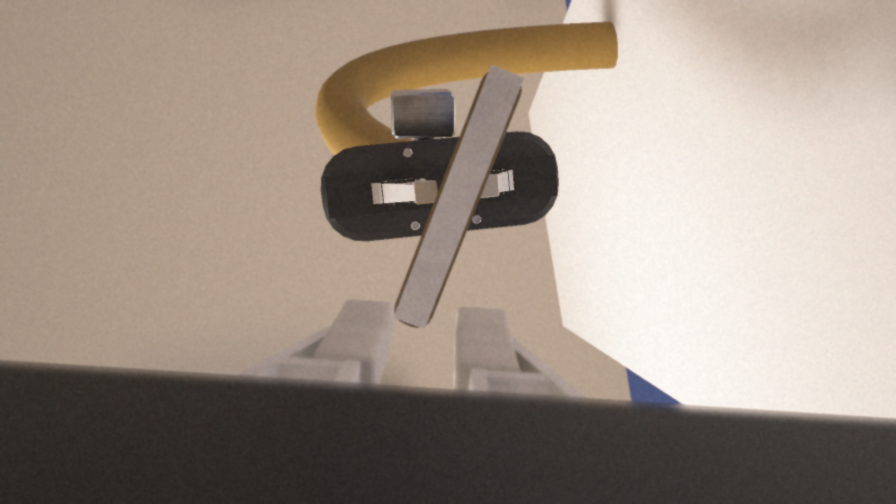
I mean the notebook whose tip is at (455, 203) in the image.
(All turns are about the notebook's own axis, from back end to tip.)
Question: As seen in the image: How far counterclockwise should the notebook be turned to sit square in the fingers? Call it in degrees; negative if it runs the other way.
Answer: 27
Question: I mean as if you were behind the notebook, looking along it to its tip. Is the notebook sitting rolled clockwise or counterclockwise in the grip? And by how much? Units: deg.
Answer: 27 deg counterclockwise
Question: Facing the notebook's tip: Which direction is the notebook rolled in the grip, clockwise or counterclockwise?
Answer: clockwise
